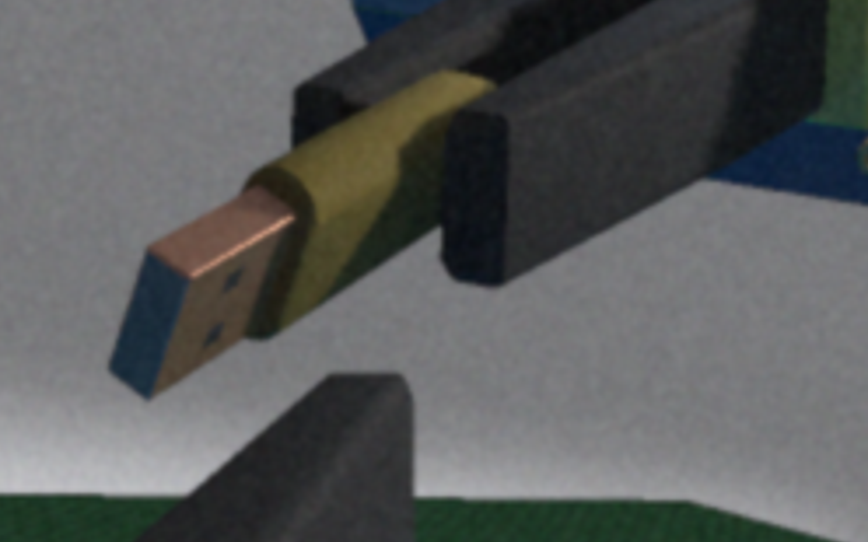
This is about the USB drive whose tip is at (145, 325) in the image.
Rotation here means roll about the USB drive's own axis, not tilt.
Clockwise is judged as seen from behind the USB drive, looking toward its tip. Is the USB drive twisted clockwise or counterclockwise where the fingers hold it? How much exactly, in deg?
Counterclockwise, 22 degrees

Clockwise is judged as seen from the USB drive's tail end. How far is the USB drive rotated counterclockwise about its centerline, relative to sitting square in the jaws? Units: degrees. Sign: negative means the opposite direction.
22

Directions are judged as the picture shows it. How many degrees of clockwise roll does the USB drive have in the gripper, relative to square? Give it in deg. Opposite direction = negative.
22

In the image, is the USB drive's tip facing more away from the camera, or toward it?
Toward

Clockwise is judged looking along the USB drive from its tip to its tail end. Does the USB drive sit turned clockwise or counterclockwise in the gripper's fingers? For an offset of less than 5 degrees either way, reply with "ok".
Clockwise
